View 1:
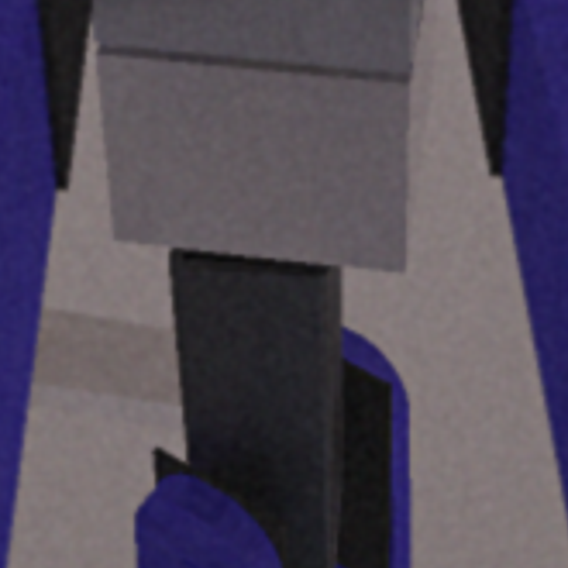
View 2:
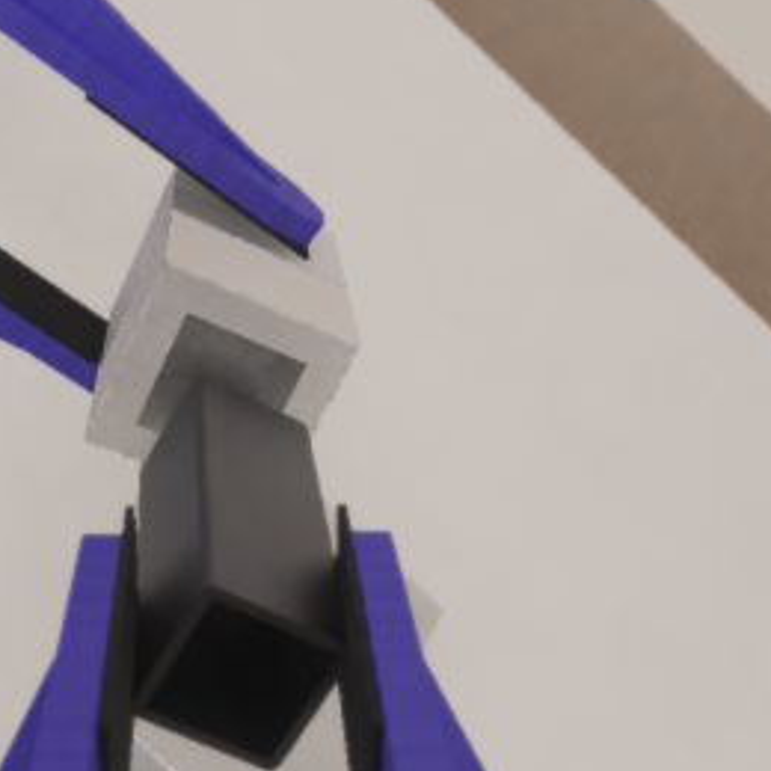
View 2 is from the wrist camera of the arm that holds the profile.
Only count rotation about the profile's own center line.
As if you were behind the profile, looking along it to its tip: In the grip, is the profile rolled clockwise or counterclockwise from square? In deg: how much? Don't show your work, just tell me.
clockwise, 29°
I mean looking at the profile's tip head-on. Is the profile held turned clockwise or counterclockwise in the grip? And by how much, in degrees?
counterclockwise, 29°
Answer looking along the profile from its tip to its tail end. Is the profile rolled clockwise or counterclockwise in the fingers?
counterclockwise
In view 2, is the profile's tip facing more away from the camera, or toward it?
away
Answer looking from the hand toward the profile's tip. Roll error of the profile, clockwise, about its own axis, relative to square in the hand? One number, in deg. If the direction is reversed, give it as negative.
29
